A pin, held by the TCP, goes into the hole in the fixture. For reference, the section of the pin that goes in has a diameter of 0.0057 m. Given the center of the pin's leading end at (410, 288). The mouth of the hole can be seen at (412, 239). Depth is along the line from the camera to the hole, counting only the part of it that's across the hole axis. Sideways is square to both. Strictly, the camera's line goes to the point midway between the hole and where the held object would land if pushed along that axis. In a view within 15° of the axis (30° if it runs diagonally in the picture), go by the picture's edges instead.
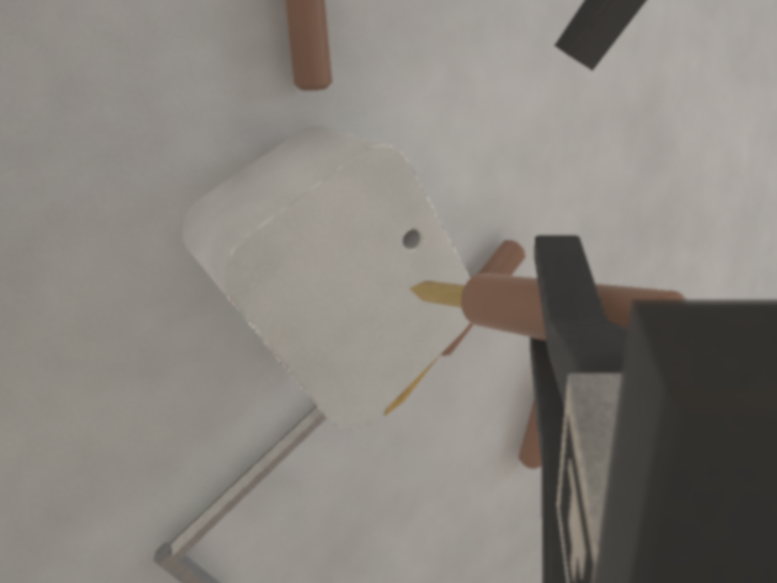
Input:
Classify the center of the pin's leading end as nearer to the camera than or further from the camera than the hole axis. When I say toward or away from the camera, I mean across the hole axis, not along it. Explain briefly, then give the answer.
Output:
Tip at (410, 288), hole at (412, 239)
Gap along the axis ≈ 13.3 mm
Pushed straight in, it lands at (387, 273)
Its miss has a component of 5.5 px nearer to the camera
Scale that way ≈ 2.64 px/mm
Offset = 5.5 / 2.64 = 2.1 mm
Answer: Nearer

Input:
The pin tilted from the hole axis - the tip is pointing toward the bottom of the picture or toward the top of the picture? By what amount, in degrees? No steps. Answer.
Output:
12° down

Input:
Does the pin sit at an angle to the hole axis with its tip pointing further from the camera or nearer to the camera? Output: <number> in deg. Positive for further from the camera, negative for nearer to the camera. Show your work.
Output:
If it were straight, the pin would be seen about 39° from end-on
It's seen about 30° from end-on
Its rear end leans 39 - 30 = 9° nearer to the camera, so its tip points further from the camera
Answer: 9

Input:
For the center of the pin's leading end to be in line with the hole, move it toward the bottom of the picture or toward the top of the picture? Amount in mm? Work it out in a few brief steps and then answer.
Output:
Tip at (410, 288), hole at (412, 239)
Gap along the axis ≈ 13.3 mm
Pushed straight in, it lands at (387, 273)
Its miss has a component of 42.0 px toward the bottom of the picture
Scale that way ≈ 3.37 px/mm
Offset = 42.0 / 3.37 = 12.5 mm
Answer: 12.5 mm up
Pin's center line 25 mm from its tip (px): (461, 296)
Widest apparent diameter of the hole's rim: 21 px
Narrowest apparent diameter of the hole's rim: 17 px
